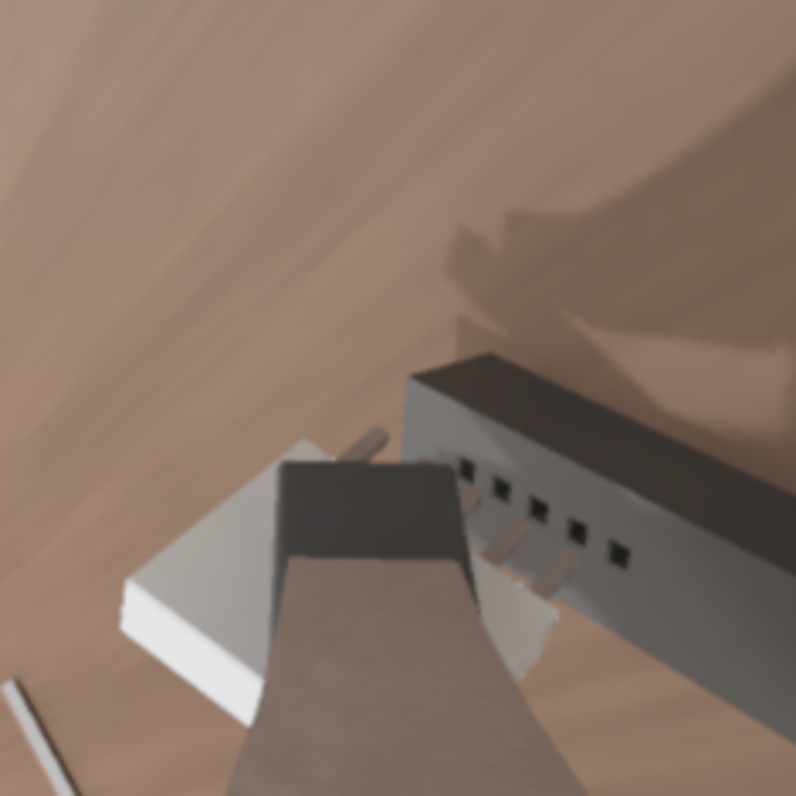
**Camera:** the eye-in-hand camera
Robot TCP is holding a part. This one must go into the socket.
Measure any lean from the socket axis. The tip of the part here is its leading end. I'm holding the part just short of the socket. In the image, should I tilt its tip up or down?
Down
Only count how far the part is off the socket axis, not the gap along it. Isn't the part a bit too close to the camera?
Yes
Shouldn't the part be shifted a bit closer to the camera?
No
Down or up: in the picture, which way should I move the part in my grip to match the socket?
down
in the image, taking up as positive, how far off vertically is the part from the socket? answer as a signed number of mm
+3 mm
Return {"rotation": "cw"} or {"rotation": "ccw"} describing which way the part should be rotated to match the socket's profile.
{"rotation": "ccw"}
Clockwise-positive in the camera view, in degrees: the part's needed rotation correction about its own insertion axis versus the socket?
-19°
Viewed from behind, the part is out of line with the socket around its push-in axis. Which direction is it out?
Clockwise
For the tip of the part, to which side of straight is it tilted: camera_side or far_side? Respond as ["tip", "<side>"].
["tip", "far_side"]
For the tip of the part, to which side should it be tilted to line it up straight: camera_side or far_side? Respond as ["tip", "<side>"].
["tip", "camera_side"]
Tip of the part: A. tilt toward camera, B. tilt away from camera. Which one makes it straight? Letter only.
A
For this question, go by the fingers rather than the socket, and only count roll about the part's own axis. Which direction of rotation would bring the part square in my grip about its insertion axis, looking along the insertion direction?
Counterclockwise
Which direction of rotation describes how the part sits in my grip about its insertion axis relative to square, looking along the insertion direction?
Clockwise
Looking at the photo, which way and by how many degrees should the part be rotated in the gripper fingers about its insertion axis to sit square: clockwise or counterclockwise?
counterclockwise, 18°
